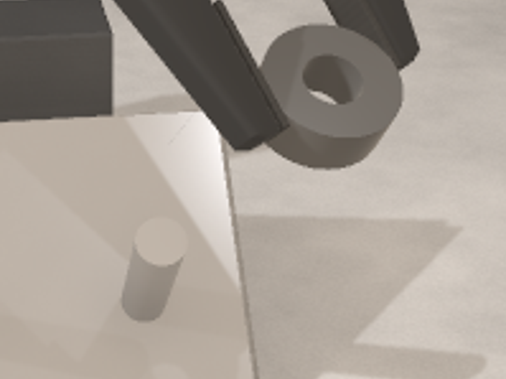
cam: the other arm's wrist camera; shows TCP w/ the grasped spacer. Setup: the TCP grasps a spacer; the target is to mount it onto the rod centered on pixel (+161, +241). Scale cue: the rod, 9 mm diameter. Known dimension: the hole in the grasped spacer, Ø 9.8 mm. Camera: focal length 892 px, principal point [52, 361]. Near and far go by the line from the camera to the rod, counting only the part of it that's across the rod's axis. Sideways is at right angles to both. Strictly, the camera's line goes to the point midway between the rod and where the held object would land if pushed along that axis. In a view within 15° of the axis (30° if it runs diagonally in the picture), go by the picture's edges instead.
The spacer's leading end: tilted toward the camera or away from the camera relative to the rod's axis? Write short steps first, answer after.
Leading end at [314, 114]
10 mm back along its center line: [337, 71]
If it were straight, that would be at [332, 78]
The difference has a component of 8.2 px away from the camera
At about 5.54 px/mm, that's 8.2 / 5.54 = 1.5 mm
Its tail end leans asin(1.5 / 10) = 9° that way, so its leading end points toward the camera
So: toward
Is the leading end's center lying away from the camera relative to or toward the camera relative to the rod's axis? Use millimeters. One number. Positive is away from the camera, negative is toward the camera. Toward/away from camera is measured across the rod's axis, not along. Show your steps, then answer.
Leading end at [314, 114], rod at [161, 241]
Gap along the axis ≈ 11.4 mm
Pushed straight on, it lands at [295, 149]
Its miss has a component of 134.3 px away from the camera
Scale that way ≈ 5.17 px/mm
Offset = 134.3 / 5.17 = 26.0 mm
So: 26.0
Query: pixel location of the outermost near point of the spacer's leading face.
[294, 164]
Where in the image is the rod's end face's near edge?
[151, 263]
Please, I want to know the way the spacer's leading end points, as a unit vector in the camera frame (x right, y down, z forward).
[-0.09, 0.40, 0.91]
